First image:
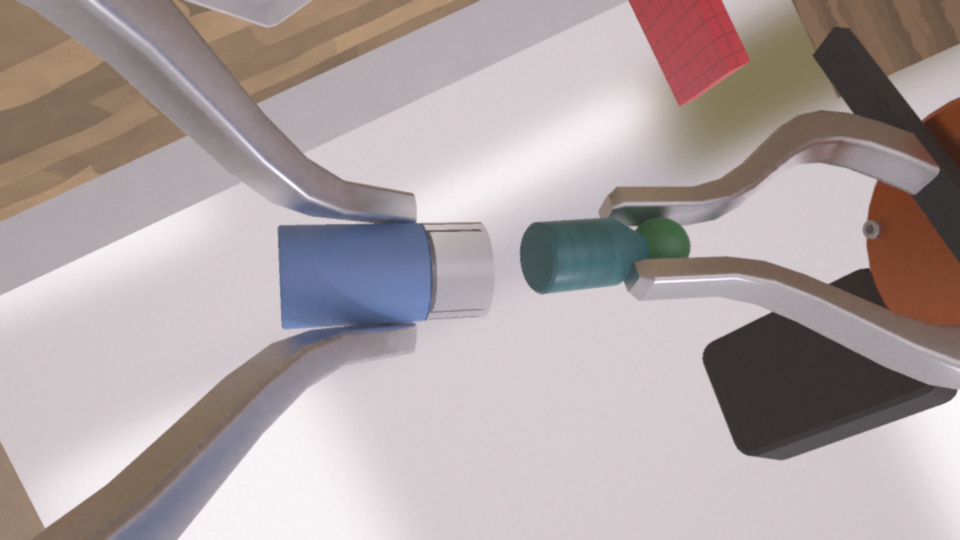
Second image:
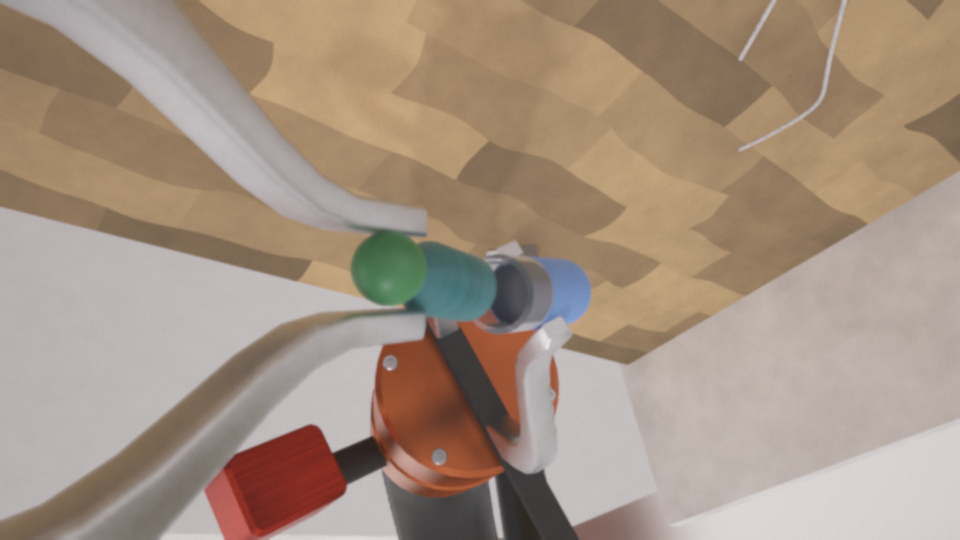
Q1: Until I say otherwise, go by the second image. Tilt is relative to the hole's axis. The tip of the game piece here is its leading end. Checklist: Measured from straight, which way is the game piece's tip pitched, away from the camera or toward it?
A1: The tip is pitched 5° away from the camera.
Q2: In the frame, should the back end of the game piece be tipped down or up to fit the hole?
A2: down
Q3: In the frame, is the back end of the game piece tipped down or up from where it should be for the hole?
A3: up
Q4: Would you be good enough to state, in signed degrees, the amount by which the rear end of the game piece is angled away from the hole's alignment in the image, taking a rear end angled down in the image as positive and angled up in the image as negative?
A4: -7°
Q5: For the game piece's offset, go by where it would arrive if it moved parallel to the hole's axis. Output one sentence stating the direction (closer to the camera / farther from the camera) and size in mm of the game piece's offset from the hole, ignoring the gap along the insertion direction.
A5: The game piece is 1 mm farther from the camera.
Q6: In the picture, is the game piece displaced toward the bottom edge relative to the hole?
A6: No
